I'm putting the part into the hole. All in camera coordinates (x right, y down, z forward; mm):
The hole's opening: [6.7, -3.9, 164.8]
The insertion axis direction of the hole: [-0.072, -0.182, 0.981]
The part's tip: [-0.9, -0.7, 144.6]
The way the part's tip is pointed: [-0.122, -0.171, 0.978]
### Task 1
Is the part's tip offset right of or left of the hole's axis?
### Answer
left
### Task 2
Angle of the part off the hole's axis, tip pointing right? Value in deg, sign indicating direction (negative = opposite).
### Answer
-3
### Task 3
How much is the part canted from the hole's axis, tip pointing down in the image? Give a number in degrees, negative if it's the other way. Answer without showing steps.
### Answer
1
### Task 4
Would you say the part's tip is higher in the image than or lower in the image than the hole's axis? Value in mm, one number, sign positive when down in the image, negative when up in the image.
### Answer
-0.6
